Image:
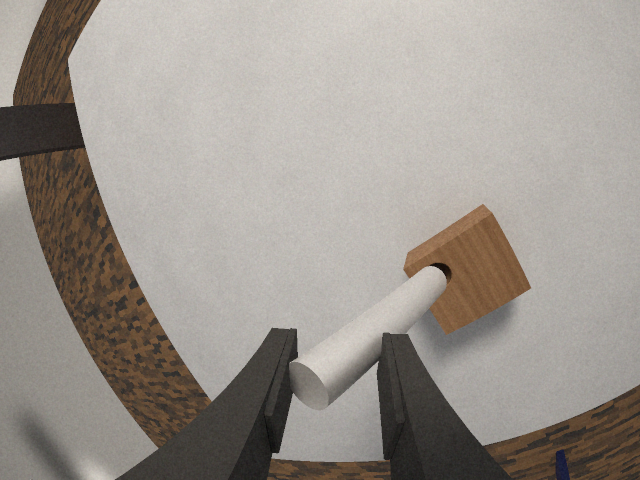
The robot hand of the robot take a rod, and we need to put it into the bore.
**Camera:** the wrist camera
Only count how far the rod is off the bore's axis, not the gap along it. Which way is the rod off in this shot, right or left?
It's off to the left.

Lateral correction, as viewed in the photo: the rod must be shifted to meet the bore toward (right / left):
Right

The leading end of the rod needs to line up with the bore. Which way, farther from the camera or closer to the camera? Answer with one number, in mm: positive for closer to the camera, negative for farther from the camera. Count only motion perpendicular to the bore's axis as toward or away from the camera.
-11.9

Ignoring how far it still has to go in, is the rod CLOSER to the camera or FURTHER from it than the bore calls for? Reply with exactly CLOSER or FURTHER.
CLOSER

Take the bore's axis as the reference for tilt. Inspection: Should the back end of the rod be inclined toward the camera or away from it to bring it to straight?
The back end should be inclined 3.7° away from the camera.

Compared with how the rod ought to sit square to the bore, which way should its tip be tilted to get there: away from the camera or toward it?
Toward it

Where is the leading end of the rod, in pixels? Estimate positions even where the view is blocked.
[431, 281]

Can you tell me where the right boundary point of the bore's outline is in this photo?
[451, 275]

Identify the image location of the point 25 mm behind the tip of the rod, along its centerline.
[410, 301]

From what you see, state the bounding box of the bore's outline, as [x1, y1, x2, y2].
[424, 263, 451, 288]

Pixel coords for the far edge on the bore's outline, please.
[437, 288]

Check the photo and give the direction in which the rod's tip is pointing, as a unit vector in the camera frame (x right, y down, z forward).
[0.66, -0.21, 0.72]

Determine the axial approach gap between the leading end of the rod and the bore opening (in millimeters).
34.8

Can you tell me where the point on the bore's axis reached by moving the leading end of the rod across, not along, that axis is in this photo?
[438, 303]
